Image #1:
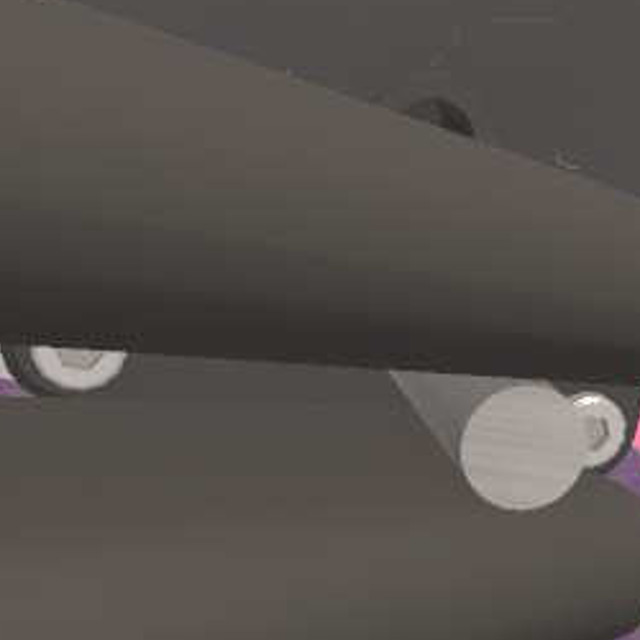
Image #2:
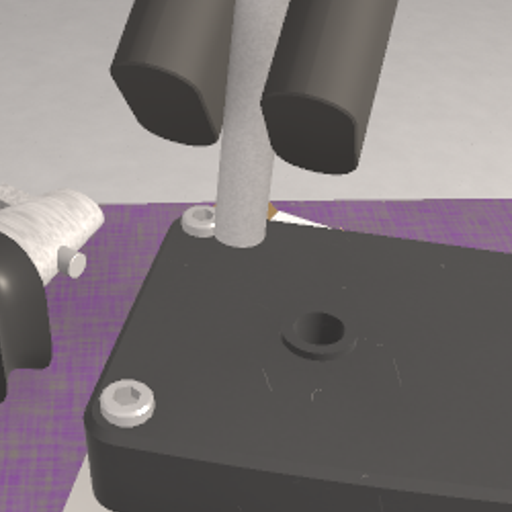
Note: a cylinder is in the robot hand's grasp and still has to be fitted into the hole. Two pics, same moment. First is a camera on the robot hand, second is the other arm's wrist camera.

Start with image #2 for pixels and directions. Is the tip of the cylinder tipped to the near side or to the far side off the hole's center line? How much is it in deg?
2 deg to the near side

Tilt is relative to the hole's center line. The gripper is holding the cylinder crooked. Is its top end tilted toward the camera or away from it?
away

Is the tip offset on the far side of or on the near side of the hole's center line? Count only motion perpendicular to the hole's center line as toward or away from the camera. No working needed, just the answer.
far side

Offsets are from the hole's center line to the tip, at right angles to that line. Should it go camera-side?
Yes.

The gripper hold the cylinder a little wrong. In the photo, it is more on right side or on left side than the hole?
Left side

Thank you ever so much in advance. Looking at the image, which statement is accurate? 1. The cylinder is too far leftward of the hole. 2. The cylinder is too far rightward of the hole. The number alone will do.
1
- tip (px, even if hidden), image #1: [404, 315]
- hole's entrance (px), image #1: [432, 142]
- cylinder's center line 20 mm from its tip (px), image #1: [458, 375]
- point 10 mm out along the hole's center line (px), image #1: [461, 160]
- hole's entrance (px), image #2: [319, 328]
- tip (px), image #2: [239, 233]
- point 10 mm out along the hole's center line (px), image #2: [325, 268]
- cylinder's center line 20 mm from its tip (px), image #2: [254, 92]
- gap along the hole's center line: 12.2 mm
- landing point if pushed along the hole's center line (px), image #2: [236, 306]
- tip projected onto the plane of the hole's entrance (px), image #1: [373, 280]

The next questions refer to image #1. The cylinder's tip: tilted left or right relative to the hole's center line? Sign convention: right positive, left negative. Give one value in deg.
2
